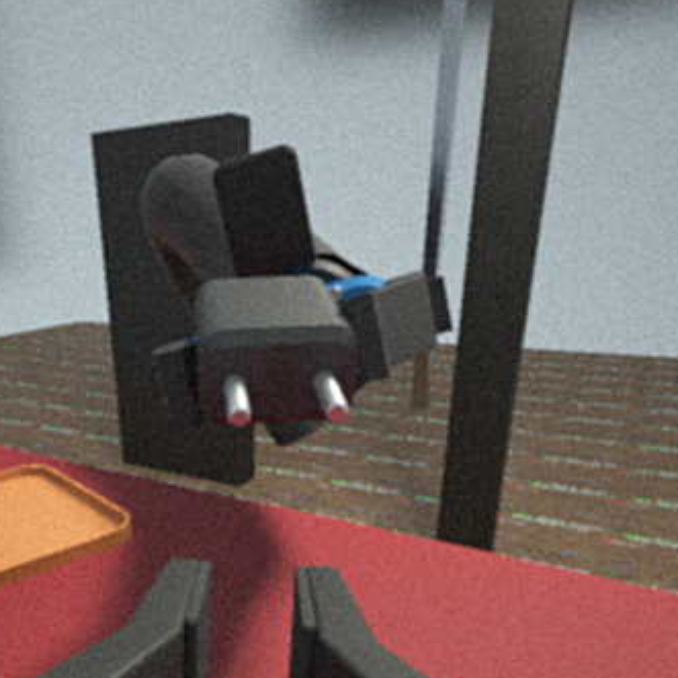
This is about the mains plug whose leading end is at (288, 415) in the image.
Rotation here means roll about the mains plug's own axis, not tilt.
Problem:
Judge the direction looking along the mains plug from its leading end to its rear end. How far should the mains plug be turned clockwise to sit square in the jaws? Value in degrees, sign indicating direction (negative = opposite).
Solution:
-17.1
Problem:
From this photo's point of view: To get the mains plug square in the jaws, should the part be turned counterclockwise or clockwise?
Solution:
counterclockwise
